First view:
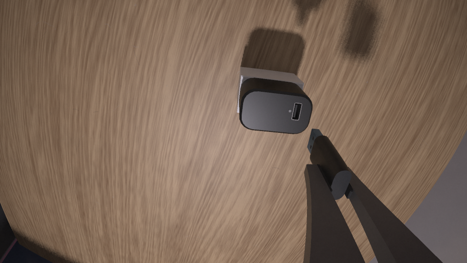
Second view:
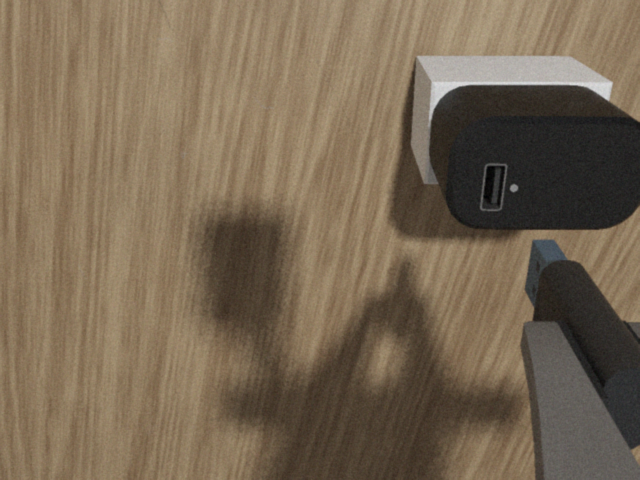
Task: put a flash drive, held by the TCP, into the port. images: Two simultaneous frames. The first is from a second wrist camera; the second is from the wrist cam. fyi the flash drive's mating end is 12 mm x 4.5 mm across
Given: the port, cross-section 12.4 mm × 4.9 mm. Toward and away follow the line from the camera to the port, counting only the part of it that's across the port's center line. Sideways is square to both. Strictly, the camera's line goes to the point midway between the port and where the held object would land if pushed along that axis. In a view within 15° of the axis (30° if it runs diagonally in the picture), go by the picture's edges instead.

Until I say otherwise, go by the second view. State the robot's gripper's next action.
It's lined up and straight, so push it straight in.
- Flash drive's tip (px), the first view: (312, 138)
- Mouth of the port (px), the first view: (296, 111)
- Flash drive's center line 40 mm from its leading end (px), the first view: (337, 181)
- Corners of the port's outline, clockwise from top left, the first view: (295, 103), (301, 103), (298, 119), (291, 119)
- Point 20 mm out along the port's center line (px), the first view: (303, 123)
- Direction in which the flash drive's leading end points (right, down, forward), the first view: [0.01, -0.44, 0.90]
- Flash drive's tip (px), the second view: (539, 265)
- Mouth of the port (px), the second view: (493, 187)
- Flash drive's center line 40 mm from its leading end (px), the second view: (617, 397)
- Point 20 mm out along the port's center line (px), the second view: (512, 220)
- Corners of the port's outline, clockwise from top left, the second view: (486, 165), (505, 165), (500, 209), (481, 209)
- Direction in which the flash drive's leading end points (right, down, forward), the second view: [0.01, -0.44, 0.90]
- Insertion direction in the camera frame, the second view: [0.01, -0.44, 0.90]
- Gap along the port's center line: 41.2 mm
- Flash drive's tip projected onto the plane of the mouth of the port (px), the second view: (493, 187)
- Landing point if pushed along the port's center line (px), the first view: (296, 111)
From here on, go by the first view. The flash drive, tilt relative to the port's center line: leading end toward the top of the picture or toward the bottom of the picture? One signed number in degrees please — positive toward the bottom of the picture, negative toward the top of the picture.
0
